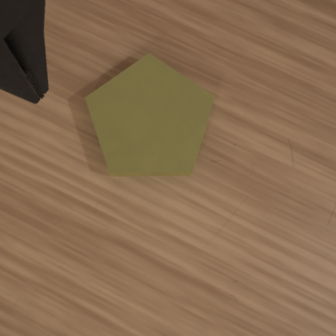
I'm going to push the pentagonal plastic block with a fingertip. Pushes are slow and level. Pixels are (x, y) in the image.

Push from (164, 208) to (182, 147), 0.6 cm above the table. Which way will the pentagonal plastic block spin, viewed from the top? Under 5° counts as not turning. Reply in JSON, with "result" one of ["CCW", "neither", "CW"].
{"result": "CCW"}
